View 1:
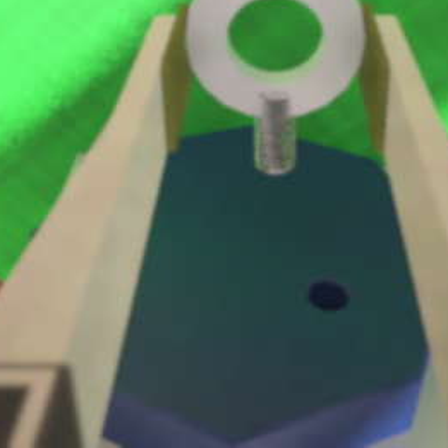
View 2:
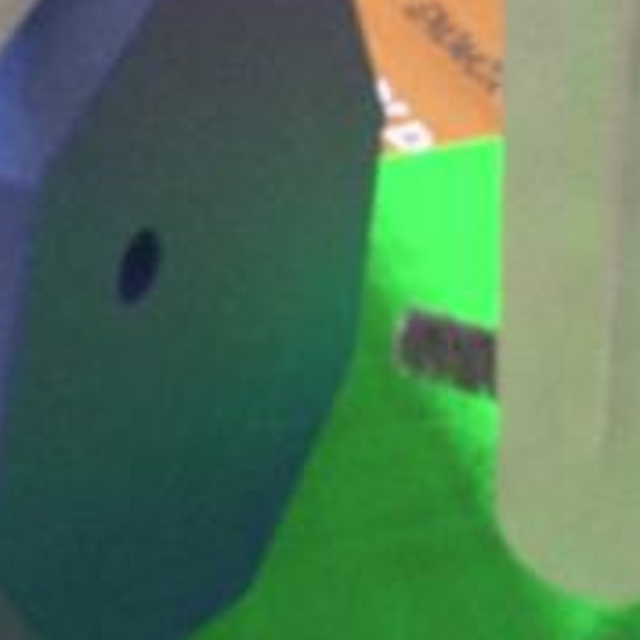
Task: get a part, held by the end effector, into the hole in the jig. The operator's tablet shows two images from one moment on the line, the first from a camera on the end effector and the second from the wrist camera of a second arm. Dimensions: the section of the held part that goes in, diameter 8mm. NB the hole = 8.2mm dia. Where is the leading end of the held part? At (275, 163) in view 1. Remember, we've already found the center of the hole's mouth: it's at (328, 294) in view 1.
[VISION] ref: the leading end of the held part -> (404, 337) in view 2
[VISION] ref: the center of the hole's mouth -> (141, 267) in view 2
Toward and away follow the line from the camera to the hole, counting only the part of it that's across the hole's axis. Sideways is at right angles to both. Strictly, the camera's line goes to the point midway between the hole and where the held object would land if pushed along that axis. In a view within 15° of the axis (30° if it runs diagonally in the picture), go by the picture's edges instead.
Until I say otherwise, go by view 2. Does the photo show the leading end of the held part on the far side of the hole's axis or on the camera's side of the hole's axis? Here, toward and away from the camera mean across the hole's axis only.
Far side
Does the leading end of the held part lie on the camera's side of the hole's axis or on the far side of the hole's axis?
Far side
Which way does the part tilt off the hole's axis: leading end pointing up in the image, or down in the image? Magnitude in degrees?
1 degree down
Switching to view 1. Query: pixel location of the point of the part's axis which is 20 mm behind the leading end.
(275, 74)
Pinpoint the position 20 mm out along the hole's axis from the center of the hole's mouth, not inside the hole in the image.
(337, 217)
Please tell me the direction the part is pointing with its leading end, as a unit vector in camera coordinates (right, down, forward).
[0.00, 0.91, 0.42]
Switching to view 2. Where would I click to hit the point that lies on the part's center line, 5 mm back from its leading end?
(447, 350)
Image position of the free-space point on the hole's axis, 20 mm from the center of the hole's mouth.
(303, 318)
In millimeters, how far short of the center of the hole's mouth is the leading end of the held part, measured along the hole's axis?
25.7 mm
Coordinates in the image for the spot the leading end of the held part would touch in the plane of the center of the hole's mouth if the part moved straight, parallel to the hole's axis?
(203, 275)
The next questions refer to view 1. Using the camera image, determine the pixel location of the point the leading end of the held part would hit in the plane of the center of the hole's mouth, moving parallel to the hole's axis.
(268, 260)
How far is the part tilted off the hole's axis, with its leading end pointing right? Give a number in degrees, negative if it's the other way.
3
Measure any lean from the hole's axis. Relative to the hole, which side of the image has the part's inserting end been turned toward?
Right
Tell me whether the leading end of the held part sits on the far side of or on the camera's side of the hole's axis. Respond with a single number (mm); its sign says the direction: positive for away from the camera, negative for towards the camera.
7.7
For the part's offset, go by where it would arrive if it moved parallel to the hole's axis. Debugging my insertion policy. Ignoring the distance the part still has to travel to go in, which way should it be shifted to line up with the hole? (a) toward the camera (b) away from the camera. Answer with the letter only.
a
